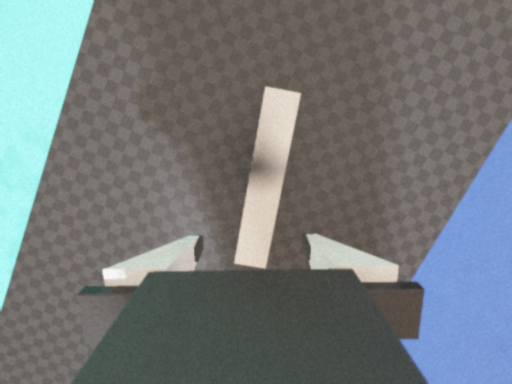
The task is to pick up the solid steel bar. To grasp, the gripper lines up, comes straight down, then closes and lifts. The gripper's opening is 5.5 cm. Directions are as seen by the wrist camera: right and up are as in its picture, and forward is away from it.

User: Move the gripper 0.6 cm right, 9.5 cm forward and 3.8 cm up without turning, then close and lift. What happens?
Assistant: It's held firmly, and lifts cleanly.

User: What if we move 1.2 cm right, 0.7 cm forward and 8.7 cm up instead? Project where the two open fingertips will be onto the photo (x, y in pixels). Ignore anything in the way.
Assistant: (226, 90) and (320, 89)

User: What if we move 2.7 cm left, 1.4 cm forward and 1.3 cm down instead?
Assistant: (162, 259) and (253, 258)

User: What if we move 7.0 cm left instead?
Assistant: (78, 241) and (176, 240)

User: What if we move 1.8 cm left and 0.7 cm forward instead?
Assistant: (175, 239) and (269, 238)

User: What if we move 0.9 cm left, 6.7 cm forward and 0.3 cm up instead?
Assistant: (206, 223) and (276, 222)

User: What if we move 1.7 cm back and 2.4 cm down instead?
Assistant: (197, 295) and (306, 293)

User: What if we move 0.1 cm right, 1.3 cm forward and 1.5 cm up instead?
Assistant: (208, 213) and (300, 212)

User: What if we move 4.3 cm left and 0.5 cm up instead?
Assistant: (127, 233) and (225, 231)
